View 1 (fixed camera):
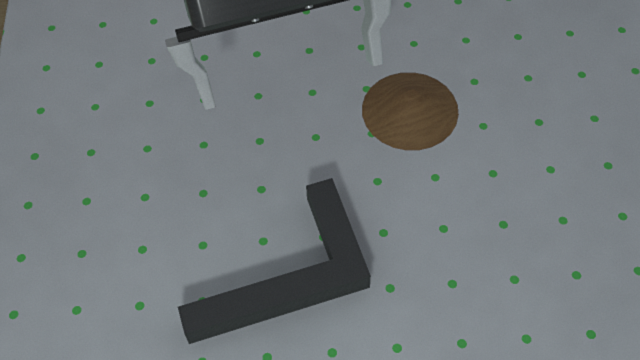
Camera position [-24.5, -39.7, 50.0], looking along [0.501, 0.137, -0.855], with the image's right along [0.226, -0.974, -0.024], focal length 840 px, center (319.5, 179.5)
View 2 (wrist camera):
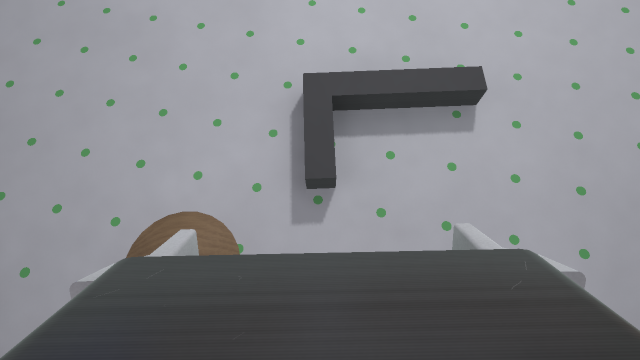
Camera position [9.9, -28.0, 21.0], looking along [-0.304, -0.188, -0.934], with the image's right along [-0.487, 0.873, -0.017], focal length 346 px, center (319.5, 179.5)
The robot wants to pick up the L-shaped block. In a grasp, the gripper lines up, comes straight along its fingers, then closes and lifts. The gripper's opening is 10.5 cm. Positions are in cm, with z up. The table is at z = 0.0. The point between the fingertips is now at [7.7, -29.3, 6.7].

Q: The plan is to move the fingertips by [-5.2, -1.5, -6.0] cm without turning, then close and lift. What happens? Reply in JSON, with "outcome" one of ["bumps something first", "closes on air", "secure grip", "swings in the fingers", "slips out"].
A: {"outcome": "secure grip"}
